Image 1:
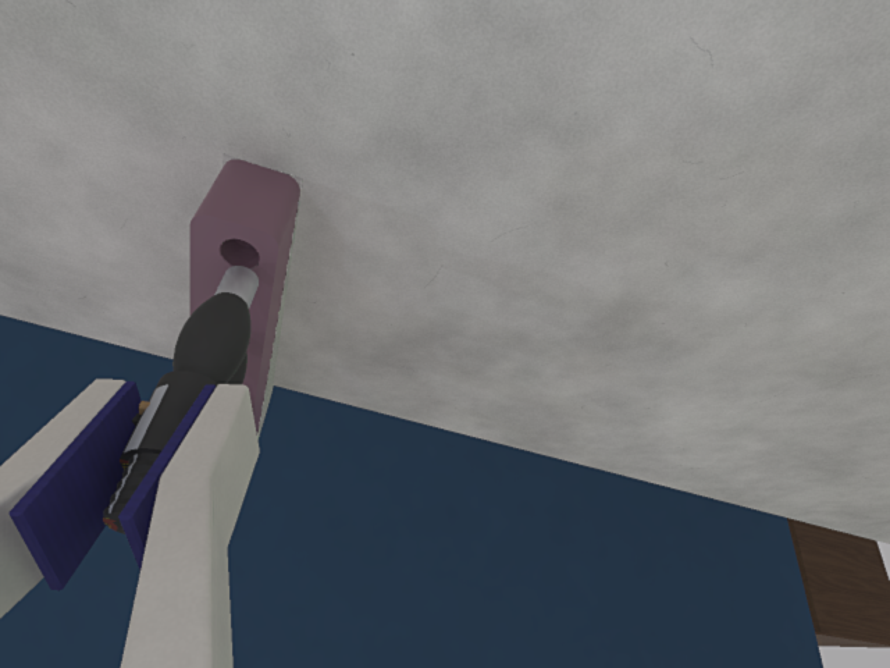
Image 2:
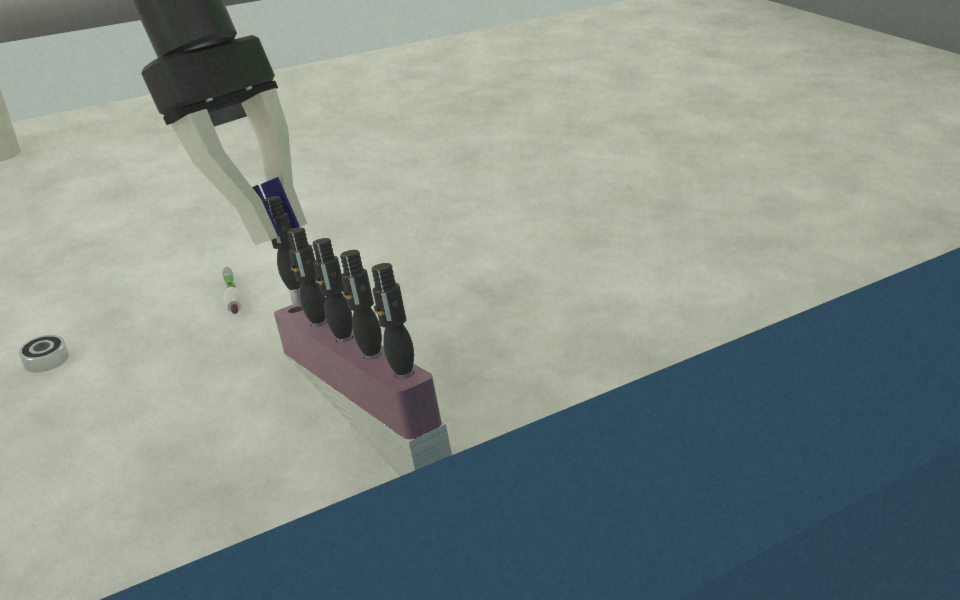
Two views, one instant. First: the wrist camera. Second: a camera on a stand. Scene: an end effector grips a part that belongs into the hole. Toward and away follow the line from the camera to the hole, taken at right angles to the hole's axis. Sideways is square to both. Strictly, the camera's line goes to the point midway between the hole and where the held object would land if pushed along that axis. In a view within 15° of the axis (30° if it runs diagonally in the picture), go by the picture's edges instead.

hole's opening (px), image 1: [239, 254]
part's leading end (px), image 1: [242, 278]
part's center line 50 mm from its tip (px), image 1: [186, 405]
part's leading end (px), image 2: [299, 303]
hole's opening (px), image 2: [295, 309]
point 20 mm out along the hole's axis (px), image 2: [289, 284]
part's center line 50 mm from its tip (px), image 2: [282, 239]
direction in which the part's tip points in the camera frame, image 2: [0.18, 0.92, 0.36]
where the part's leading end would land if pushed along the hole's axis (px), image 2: [301, 309]
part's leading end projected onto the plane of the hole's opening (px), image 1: [246, 267]
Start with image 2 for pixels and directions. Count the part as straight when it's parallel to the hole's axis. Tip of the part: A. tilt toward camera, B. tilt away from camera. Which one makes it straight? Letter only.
B
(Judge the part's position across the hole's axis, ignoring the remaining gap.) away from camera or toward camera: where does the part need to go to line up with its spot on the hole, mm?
away from camera, 3.5 mm
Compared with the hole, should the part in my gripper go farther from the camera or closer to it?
It should go farther from the camera.
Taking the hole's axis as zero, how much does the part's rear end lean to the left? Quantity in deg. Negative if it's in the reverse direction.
+1
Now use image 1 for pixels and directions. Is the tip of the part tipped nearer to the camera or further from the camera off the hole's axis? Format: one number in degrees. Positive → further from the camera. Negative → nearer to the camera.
+2
